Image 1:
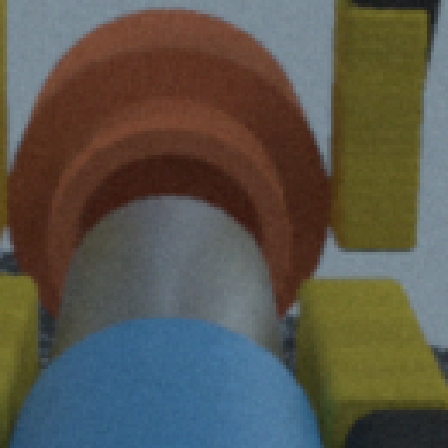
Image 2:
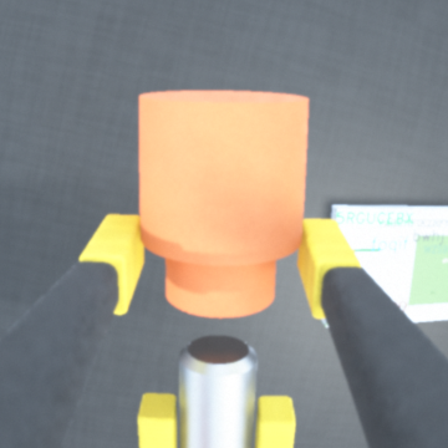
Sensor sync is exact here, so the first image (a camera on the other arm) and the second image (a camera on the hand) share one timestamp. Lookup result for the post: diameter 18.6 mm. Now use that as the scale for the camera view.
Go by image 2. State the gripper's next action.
It's lined up and straight, so guide it straight on.
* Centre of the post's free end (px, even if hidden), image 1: (168, 290)
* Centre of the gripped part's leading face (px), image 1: (169, 245)
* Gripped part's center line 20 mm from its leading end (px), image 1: (168, 195)
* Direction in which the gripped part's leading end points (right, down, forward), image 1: [0.00, 0.26, -0.97]
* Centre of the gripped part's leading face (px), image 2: (220, 294)
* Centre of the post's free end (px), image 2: (218, 349)
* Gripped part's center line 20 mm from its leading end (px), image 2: (221, 209)
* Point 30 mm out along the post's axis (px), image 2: (221, 227)
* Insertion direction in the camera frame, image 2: [-0.02, 0.98, 0.22]
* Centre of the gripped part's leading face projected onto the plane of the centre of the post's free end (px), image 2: (218, 349)
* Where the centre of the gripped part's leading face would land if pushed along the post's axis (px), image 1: (168, 290)
